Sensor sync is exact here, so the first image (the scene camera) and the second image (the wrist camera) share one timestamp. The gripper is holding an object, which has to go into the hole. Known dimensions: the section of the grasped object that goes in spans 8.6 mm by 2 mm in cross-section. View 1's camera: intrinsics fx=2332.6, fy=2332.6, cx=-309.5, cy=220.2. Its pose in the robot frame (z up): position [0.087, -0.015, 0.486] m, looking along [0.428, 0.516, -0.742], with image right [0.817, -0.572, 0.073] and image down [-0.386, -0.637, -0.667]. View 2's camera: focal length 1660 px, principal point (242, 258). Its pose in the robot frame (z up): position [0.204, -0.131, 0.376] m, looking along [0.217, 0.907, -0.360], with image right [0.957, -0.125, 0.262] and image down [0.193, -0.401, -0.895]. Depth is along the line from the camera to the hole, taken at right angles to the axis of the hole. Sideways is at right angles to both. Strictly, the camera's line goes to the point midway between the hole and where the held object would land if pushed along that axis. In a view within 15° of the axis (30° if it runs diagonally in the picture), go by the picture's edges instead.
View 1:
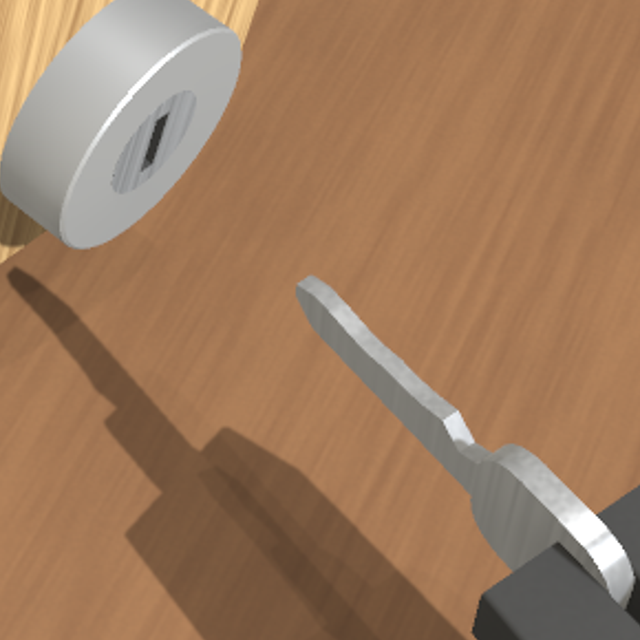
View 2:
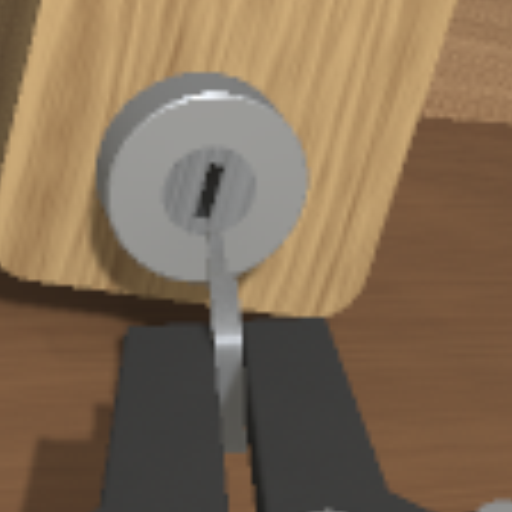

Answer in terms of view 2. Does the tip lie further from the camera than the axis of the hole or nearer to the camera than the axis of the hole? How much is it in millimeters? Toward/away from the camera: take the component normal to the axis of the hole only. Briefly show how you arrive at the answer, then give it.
View 2: tip at (214, 238), hole at (209, 191)
View 1: tip at (303, 285), hole at (154, 142)
Let g be the gap along the axis, d the offset away from view 2's camera, and s the offset to the right in view 2
s ≈ -2.8 mm
In view 2 it looks 5.8 mm out along the axis: 0.45 g + 0.89 d + 0.01 s = 5.8
In view 1 it looks 22.2 mm out along the axis: 0.94 g + 0.33 d = 22.2
Solving: g = 25.9 mm, d = -6.6 mm
Final answer: 6.6 mm nearer
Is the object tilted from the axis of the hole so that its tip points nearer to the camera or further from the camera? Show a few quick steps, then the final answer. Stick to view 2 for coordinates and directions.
Tip at (214, 238)
30 mm back along its center line: (223, 333)
If it were straight, that would be at (272, 340)
The difference has a component of 28.6 px nearer to the camera
At about 7.09 px/mm, that's 28.6 / 7.09 = 4.0 mm
Its back end leans asin(4.0 / 30) = 8° that way, so its tip points further from the camera
Final answer: Further
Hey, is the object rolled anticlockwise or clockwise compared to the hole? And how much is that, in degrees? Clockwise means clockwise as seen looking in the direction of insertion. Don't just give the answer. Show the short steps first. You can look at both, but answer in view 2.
Across its tip, its midline runs from (206, 238) to (221, 237)
Matched to the hole, that would run from (206, 236) to (221, 239)
So it's rolled about 17° anticlockwise
Final answer: 17° anticlockwise
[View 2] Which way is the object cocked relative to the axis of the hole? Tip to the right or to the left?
Right
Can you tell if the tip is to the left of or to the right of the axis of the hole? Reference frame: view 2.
Left
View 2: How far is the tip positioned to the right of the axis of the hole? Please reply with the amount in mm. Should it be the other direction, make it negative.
-2.8
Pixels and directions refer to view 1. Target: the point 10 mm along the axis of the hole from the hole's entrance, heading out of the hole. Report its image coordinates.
(221, 191)
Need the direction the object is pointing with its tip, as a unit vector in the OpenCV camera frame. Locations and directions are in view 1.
[-0.51, -0.67, 0.54]
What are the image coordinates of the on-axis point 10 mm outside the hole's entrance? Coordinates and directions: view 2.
(225, 217)
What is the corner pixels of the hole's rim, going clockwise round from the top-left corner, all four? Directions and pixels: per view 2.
(209, 163), (224, 165), (209, 218), (194, 216)
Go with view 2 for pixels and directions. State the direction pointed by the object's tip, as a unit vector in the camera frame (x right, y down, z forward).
[-0.05, -0.39, 0.92]
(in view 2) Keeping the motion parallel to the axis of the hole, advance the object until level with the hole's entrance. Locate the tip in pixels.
(173, 167)
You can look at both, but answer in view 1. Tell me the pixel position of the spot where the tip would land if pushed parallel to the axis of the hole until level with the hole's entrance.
(123, 150)
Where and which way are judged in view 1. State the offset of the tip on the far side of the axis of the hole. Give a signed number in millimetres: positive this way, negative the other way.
-6.5
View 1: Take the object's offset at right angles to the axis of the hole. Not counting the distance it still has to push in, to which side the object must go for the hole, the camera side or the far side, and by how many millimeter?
To the far side, 6.5 mm.
